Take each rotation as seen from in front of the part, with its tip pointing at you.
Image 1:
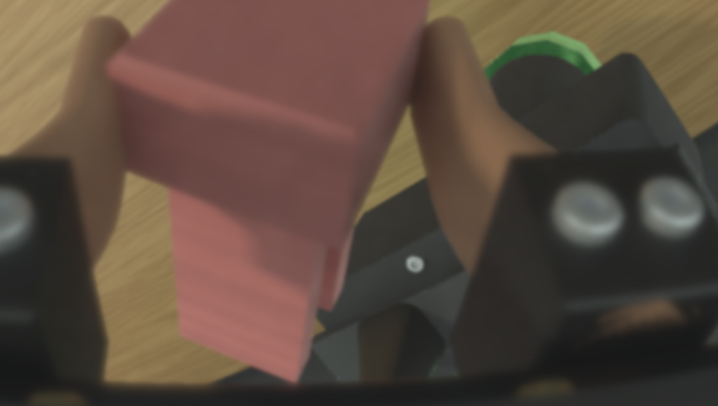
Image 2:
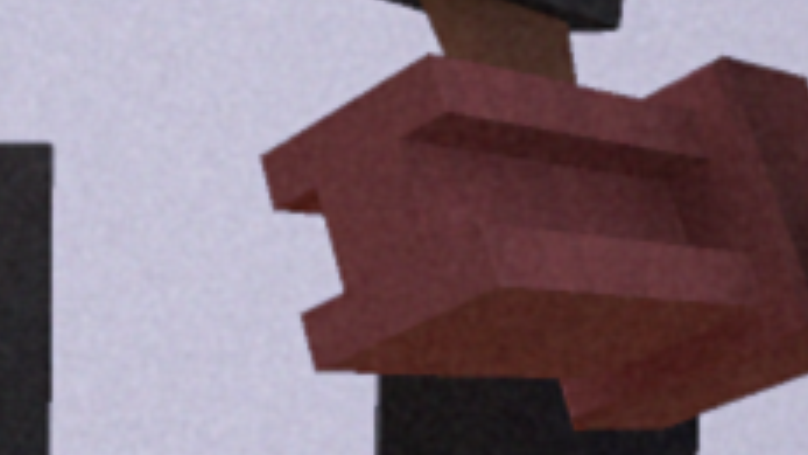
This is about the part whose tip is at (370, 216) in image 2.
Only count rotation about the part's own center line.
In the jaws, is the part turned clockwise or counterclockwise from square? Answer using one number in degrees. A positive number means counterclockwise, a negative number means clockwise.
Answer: 26
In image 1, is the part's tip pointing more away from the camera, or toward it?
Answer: away
